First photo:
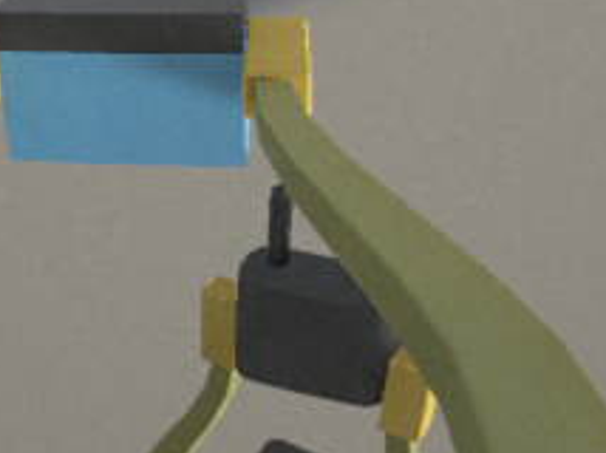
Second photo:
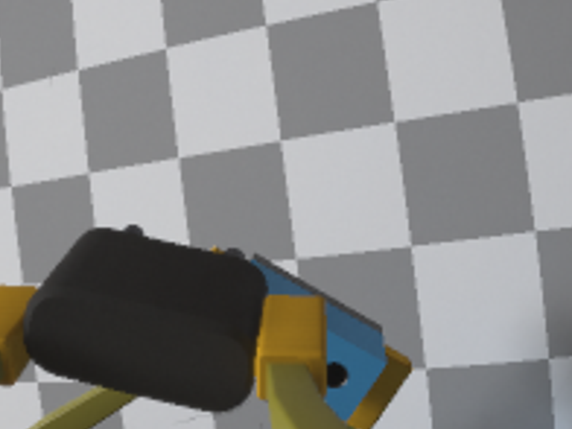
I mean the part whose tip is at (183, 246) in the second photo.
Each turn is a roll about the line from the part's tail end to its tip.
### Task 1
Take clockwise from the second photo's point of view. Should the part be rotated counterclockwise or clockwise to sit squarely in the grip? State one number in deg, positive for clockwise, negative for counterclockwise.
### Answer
-12

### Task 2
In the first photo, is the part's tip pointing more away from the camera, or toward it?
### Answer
toward

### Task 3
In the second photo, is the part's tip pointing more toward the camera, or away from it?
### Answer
away
